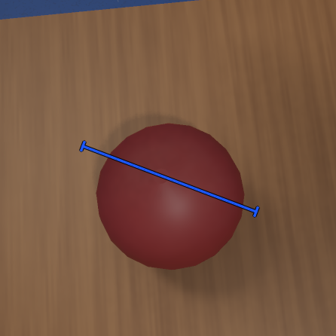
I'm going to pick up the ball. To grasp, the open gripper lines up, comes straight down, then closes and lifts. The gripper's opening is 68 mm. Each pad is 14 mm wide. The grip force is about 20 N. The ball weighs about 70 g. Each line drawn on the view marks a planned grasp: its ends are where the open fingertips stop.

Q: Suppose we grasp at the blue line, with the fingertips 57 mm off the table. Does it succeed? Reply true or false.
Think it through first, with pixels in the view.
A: Open fingertips: [82, 146] and [256, 211]
Way in: clear.
The fingers overlap it by 3 mm from their tips.
They meet a corner or a slope.
That's too steep for friction to hold.
Answer: false
